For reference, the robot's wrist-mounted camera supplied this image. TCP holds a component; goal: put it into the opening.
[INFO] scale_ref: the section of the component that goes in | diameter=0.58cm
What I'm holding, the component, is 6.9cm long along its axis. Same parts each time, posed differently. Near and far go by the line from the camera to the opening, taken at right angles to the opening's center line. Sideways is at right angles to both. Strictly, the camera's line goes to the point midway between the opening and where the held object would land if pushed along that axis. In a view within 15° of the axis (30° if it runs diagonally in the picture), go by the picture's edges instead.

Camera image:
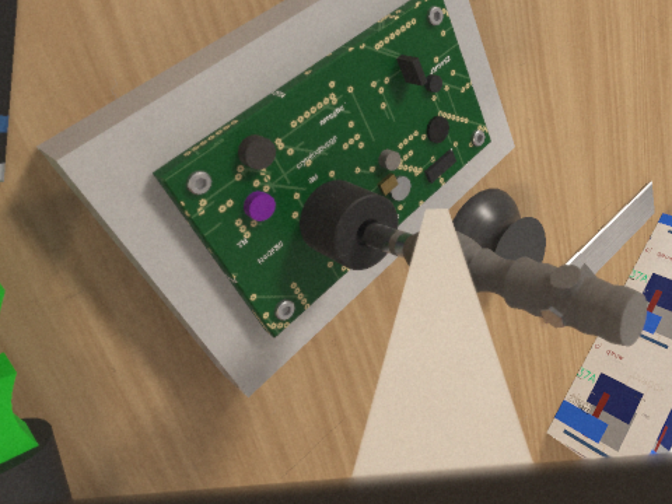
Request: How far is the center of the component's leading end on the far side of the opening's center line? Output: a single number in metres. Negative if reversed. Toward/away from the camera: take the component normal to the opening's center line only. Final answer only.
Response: -0.0001
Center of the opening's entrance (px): x=368, y=233

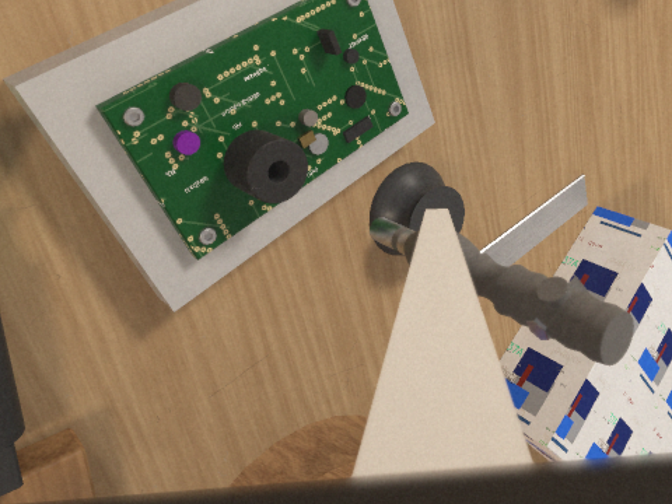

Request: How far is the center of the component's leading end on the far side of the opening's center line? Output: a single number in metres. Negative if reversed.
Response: +0.0018
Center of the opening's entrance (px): x=279, y=172

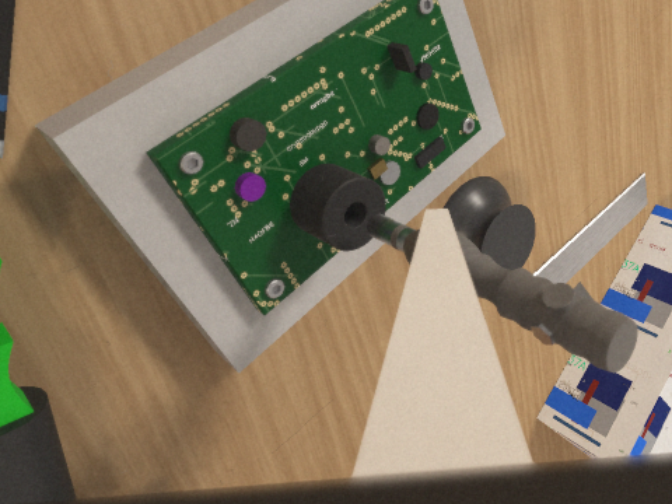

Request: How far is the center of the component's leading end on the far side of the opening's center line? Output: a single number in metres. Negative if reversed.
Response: 0.0000
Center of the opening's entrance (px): x=356, y=215

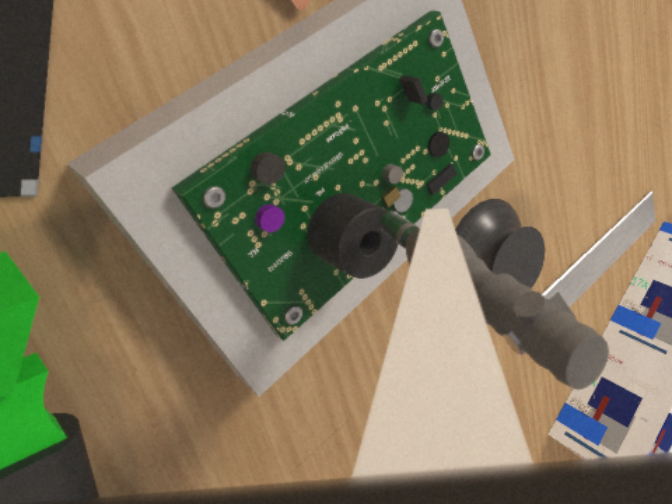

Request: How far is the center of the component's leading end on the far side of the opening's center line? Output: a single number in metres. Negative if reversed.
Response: -0.0058
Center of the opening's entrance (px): x=371, y=243

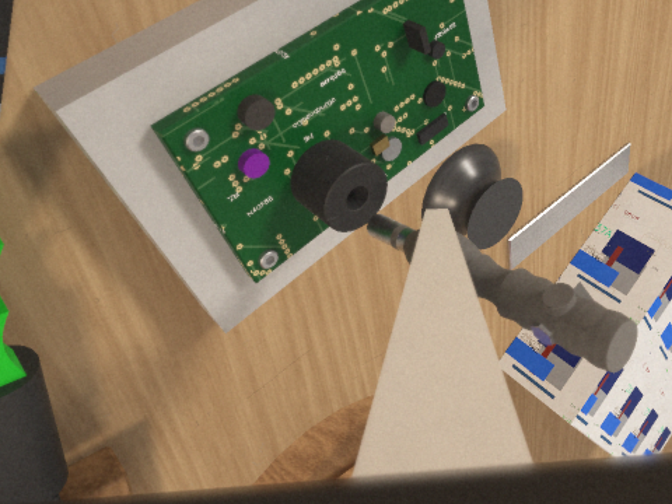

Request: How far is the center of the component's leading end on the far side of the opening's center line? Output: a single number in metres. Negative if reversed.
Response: +0.0015
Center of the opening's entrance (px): x=357, y=198

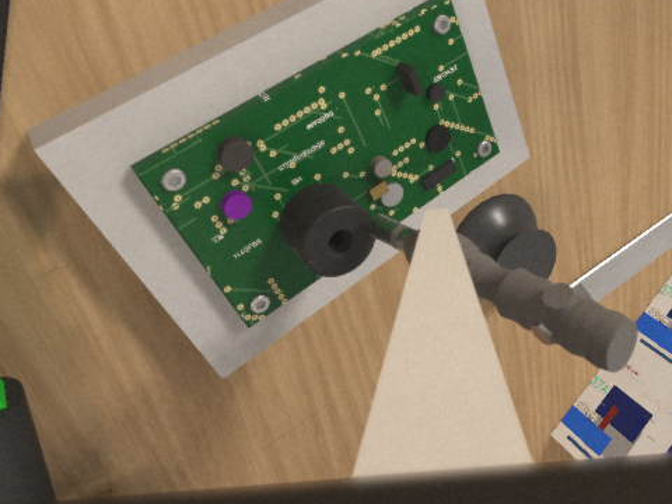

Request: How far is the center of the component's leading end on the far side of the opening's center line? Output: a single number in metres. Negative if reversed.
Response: +0.0009
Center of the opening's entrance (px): x=341, y=242

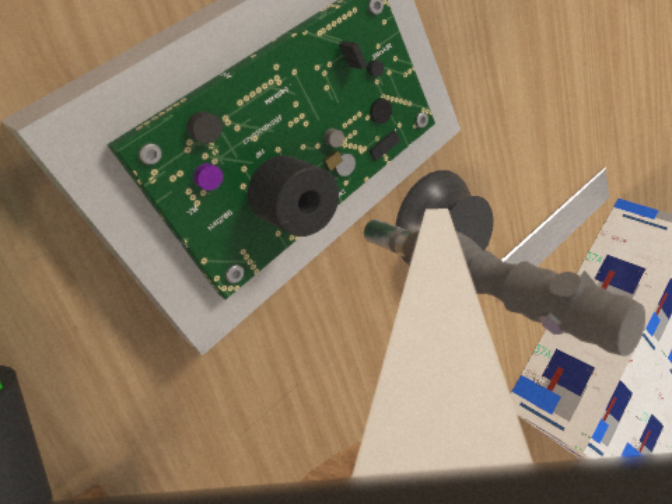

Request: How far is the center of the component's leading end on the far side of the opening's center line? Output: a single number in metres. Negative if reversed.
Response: +0.0002
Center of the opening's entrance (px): x=309, y=202

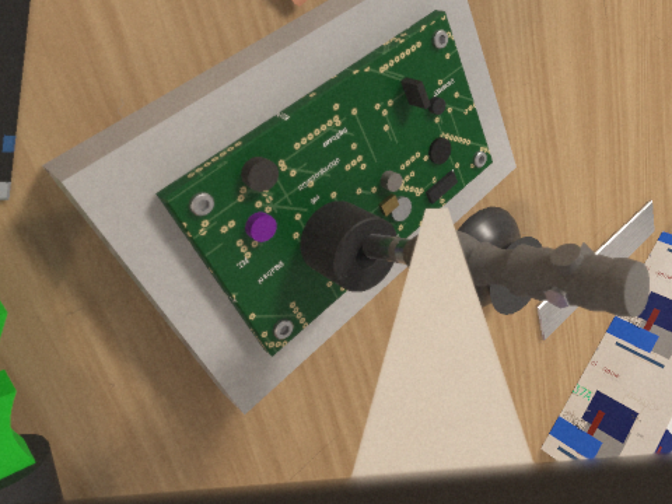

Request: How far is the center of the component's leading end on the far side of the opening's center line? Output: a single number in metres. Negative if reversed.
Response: -0.0021
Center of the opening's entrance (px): x=368, y=255
